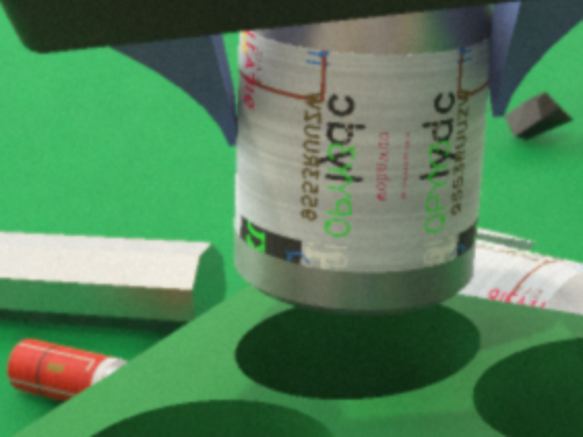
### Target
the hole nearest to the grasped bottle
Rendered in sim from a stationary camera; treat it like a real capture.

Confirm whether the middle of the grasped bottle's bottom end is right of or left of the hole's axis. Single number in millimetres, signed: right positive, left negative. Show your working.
Bottom at [353, 271], hole at [357, 344]
Gap along the axis ≈ 13.1 mm
Pushed straight in, it lands at [357, 328]
Its miss has a component of 1.5 px right
Scale that way ≈ 4.77 px/mm
Offset = 1.5 / 4.77 = 0.3 mm
So: 0.3

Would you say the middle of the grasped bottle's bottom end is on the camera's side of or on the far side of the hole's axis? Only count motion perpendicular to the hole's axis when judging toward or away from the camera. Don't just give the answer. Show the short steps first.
Bottom at [353, 271], hole at [357, 344]
Gap along the axis ≈ 13.1 mm
Pushed straight in, it lands at [357, 328]
Its miss has a component of 15.3 px away from the camera
Scale that way ≈ 1.98 px/mm
Offset = 15.3 / 1.98 = 7.7 mm
So: far side

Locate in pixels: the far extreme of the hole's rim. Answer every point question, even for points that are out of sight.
[353, 296]

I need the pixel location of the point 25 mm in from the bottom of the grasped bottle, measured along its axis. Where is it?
[359, 157]

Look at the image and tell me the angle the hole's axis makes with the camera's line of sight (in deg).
65°

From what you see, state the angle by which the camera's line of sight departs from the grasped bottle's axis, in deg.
68°

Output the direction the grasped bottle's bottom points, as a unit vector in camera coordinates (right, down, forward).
[-0.04, 0.94, 0.34]

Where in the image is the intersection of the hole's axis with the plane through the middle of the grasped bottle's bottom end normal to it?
[353, 286]
